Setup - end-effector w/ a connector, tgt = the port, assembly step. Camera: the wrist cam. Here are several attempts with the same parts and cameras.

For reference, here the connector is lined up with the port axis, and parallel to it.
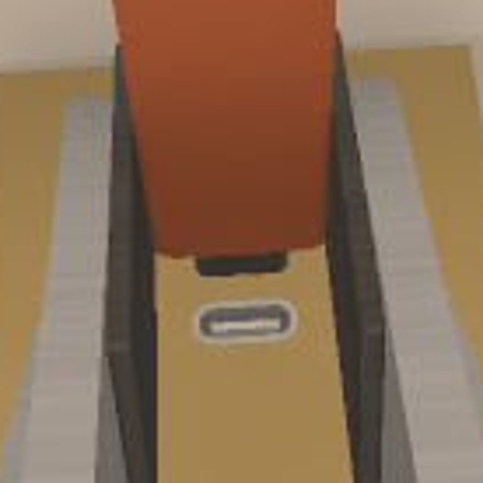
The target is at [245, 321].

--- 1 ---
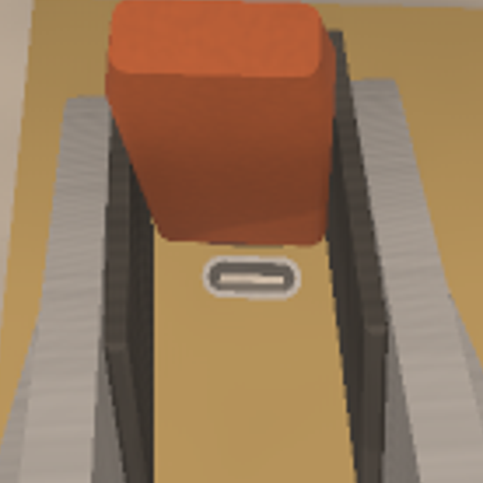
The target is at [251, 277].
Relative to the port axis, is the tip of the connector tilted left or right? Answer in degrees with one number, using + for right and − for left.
0

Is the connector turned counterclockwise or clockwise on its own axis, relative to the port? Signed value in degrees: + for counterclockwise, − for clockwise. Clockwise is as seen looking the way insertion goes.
0

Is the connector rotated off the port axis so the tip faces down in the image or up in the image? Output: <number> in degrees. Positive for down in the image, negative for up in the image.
0

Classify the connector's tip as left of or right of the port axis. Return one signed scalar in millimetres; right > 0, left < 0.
0.0

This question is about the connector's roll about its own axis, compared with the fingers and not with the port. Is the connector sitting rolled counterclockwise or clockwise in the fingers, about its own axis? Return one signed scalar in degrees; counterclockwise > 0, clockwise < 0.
-6

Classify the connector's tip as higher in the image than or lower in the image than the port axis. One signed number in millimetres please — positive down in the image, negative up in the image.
0.0
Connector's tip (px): [245, 233]
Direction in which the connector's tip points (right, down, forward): [0.03, 0.33, 0.94]

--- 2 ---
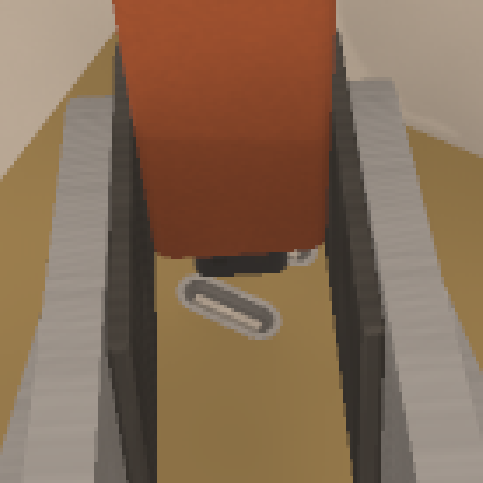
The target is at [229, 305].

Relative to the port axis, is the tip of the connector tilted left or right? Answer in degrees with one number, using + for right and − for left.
+8

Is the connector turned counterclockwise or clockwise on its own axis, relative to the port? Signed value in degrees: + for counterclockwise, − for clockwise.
+28

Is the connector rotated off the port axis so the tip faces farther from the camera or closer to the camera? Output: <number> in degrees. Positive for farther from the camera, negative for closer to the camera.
+13

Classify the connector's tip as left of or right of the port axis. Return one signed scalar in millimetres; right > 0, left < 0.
+0.2

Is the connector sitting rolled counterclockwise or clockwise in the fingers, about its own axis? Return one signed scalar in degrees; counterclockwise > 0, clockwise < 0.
0

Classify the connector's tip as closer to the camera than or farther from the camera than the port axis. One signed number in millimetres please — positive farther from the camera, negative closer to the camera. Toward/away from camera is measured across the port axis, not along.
0.0
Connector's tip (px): [241, 263]
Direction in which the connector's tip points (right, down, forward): [0.02, 0.54, 0.84]

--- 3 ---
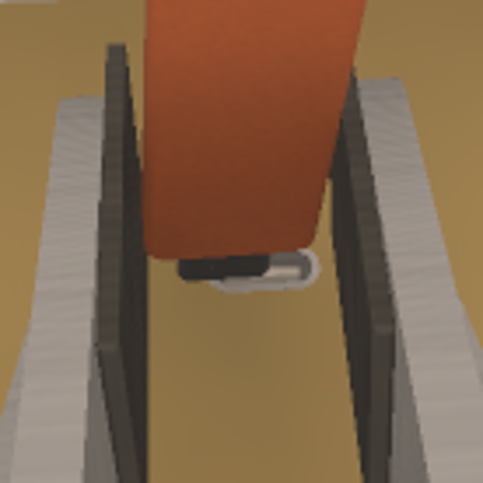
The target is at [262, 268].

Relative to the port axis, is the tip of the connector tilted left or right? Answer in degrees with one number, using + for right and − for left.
-3

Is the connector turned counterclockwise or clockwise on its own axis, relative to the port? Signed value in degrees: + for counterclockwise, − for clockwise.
+3

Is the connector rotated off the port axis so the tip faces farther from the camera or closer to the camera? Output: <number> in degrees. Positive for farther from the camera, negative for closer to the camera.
-1

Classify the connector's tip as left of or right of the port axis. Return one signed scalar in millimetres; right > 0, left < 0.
-3.5

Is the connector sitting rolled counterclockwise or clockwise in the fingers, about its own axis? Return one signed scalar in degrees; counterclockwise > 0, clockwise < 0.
+3

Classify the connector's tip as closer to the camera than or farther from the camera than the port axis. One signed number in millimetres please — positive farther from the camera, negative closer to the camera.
-0.3
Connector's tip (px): [223, 267]
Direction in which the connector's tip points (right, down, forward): [-0.07, 0.57, 0.82]

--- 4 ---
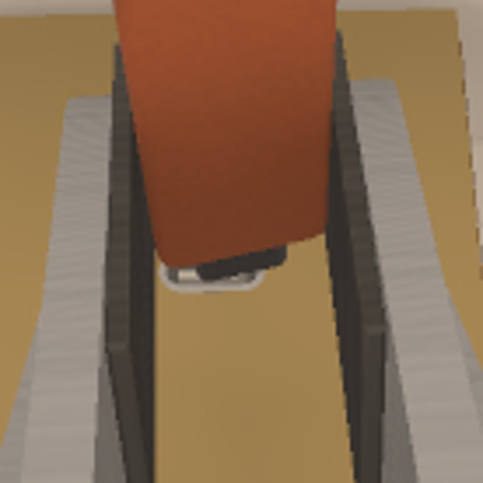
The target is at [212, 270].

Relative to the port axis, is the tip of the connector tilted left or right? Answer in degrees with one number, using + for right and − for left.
0

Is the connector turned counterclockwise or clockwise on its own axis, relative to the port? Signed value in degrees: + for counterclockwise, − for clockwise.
+13

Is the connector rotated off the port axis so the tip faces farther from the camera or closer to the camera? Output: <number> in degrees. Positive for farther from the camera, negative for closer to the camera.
0

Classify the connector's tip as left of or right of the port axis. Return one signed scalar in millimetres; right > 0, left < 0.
+2.7

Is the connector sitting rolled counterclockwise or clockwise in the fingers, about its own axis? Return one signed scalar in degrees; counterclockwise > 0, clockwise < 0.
+10

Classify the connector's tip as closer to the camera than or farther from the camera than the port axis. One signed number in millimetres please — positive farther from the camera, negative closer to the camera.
-4.6
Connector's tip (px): [241, 262]
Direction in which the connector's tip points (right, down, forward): [0.02, 0.53, 0.85]

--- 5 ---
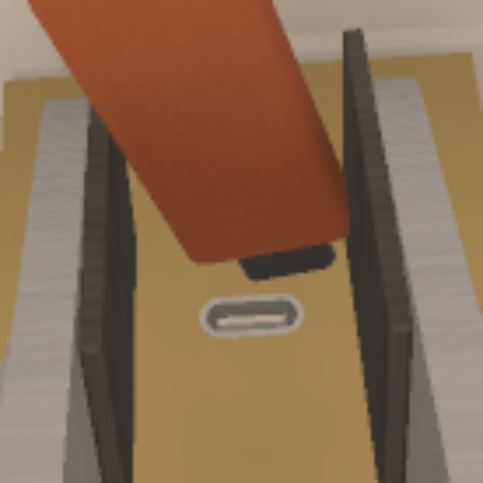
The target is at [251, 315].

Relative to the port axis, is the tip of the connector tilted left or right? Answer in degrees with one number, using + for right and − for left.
+14

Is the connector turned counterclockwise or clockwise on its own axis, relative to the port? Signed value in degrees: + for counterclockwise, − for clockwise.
0

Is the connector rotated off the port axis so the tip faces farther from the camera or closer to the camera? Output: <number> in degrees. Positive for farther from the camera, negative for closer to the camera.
+1

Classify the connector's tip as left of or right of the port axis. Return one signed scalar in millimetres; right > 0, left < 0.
+3.7

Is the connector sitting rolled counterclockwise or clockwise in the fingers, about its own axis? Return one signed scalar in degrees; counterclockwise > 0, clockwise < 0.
0

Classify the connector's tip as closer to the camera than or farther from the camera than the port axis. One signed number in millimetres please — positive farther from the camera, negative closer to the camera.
-2.6
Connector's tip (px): [290, 263]
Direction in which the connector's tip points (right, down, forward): [0.26, 0.55, 0.80]

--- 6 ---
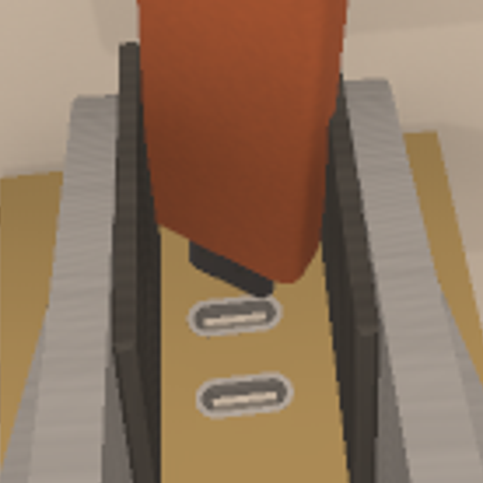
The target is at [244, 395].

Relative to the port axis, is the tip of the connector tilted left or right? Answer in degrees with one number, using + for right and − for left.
-3

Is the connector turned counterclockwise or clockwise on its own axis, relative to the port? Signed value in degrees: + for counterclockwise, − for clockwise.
-35

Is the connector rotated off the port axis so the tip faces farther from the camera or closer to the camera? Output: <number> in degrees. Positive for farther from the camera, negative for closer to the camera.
0

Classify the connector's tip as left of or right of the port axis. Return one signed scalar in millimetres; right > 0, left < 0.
-0.3

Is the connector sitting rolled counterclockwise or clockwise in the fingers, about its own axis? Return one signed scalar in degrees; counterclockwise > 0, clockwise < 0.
-32

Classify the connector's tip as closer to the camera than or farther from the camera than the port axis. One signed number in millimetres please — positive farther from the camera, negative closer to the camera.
-1.3
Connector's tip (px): [231, 273]
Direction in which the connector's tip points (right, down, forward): [-0.03, 0.60, 0.80]

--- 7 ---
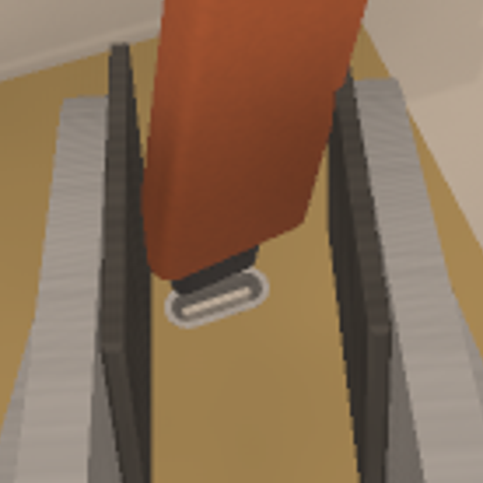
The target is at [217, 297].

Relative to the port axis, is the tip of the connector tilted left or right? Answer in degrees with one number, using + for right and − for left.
-5

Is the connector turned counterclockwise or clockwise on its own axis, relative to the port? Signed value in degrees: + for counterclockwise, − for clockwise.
+8

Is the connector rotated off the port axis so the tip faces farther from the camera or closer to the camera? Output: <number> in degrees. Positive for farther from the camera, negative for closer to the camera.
-2

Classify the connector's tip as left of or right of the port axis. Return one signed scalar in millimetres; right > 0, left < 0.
-0.4

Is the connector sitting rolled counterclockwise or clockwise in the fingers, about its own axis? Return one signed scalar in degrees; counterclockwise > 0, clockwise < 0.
+26

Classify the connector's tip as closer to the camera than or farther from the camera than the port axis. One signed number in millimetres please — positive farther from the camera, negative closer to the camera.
-1.9
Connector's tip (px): [213, 271]
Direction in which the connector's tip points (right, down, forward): [-0.12, 0.59, 0.80]
